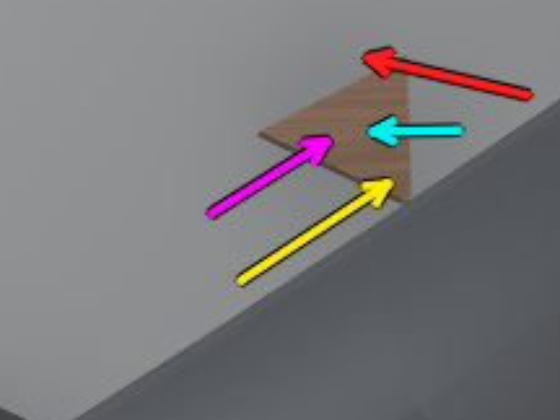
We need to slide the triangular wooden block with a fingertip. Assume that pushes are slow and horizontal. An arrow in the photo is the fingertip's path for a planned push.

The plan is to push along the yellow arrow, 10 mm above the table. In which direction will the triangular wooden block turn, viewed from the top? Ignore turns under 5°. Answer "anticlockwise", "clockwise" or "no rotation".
anticlockwise
